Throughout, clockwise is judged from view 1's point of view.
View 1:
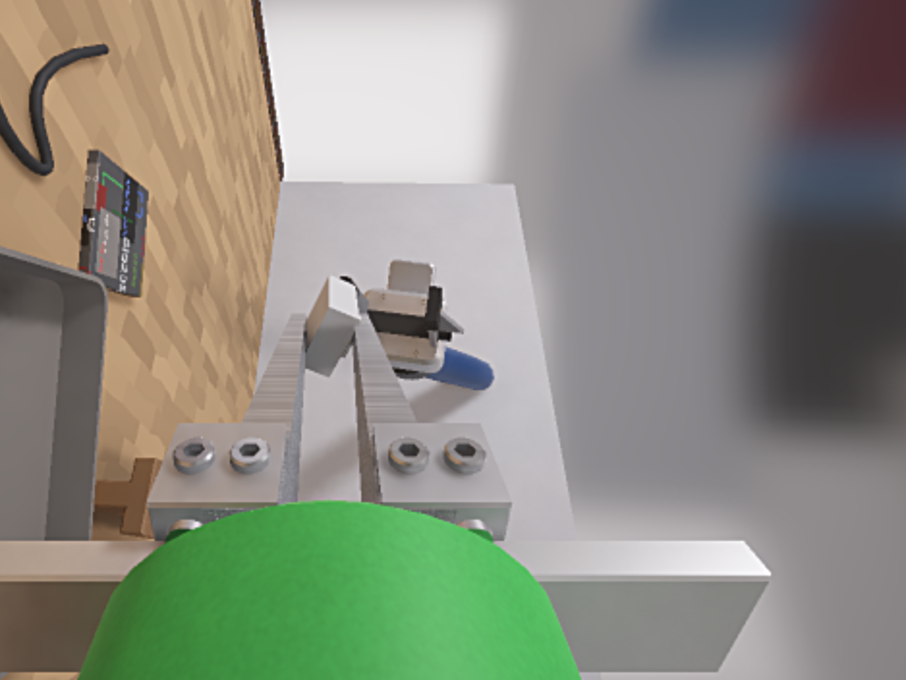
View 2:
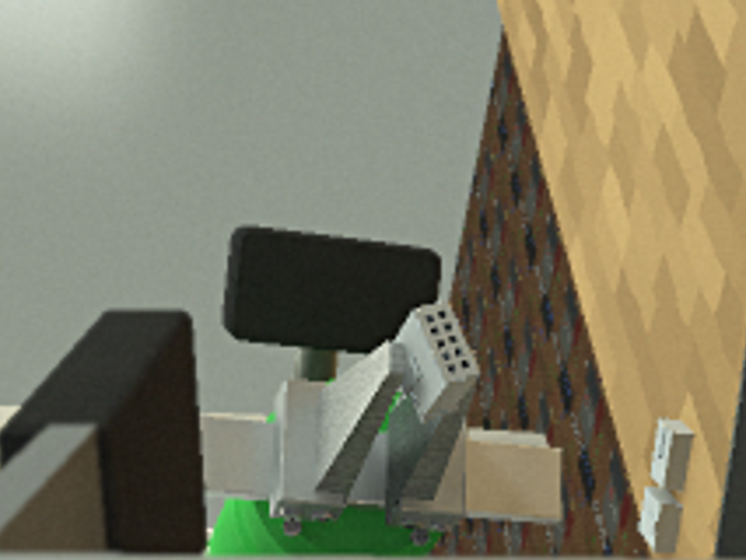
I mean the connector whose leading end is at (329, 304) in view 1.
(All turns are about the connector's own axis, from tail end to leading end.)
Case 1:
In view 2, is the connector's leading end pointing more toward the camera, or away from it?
Toward

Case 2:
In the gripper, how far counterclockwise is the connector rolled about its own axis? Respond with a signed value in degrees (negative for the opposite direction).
-25
